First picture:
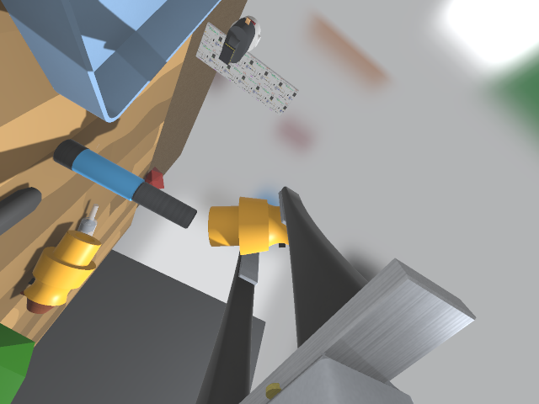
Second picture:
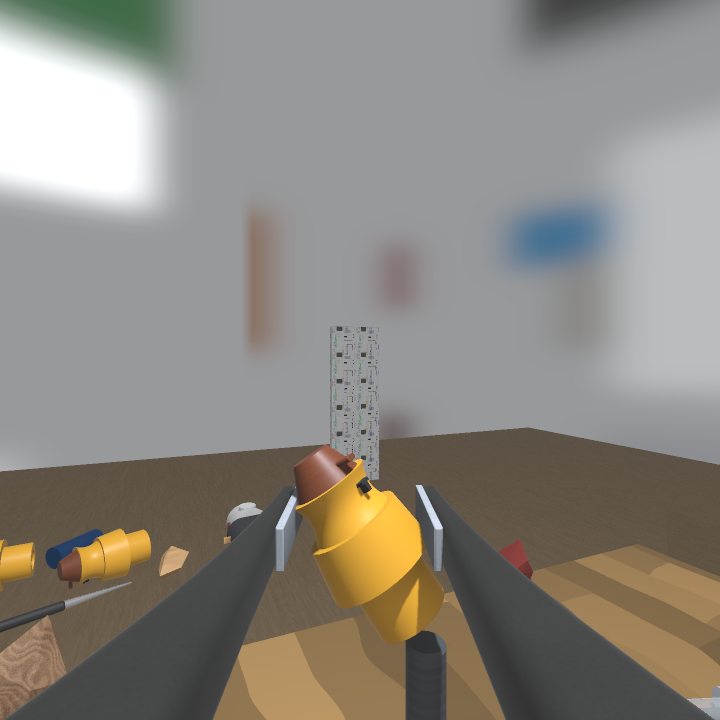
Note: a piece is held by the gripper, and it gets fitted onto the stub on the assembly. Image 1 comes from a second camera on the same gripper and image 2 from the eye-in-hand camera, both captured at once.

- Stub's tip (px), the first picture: (192, 220)
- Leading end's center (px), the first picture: (211, 226)
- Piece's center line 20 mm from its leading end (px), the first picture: (242, 225)
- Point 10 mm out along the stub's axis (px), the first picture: (205, 227)
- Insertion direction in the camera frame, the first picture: [-0.83, -0.50, -0.24]
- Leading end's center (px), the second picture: (412, 612)
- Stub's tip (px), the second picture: (425, 641)
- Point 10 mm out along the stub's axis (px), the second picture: (425, 613)
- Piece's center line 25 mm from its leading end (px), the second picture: (371, 549)
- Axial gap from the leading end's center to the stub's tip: 12.6 mm
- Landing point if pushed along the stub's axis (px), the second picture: (412, 649)
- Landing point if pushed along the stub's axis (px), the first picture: (194, 217)

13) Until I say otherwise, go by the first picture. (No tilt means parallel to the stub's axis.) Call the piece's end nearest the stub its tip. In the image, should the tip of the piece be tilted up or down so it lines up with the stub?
up

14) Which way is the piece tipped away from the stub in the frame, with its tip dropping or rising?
dropping

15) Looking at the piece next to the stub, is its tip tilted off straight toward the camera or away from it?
Its tip is tilted off away from the camera.

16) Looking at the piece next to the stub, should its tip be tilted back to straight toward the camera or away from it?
Its tip should be tilted back toward the camera.

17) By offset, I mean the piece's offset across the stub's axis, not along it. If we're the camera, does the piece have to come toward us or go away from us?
away from us

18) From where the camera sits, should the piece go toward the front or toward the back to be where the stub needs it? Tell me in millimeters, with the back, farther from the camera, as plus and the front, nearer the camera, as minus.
+6.1 mm
